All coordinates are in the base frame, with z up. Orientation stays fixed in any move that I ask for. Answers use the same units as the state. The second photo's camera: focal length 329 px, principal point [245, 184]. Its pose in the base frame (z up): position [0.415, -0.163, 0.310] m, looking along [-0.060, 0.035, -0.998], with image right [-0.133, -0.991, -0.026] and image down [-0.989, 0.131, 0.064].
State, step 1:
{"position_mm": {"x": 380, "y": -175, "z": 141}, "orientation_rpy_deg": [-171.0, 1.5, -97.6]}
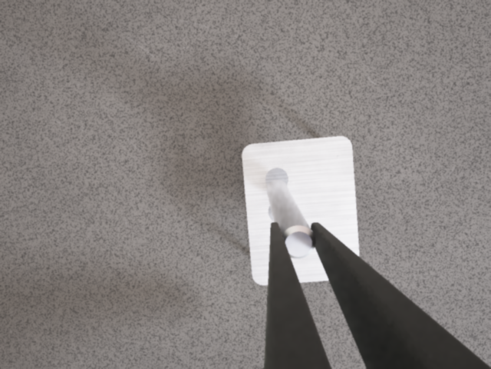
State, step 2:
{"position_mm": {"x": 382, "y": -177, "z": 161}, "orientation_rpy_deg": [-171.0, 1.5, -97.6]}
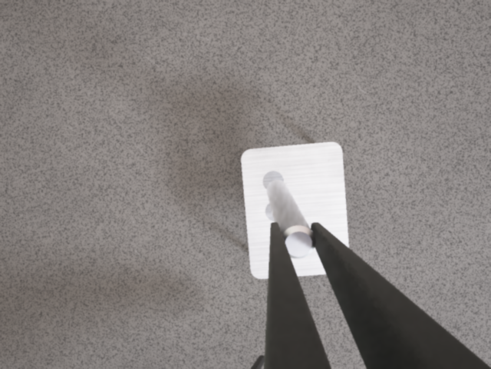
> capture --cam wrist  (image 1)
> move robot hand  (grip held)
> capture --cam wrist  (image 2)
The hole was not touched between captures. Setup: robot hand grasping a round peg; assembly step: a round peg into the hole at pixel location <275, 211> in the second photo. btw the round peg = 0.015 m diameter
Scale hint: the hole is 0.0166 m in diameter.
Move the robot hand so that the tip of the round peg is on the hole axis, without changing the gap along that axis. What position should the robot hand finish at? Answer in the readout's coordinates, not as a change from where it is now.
{"x": 363, "y": -175, "z": 161}
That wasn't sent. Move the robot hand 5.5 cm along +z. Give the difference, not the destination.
{"x": 0, "y": 0, "z": 55}
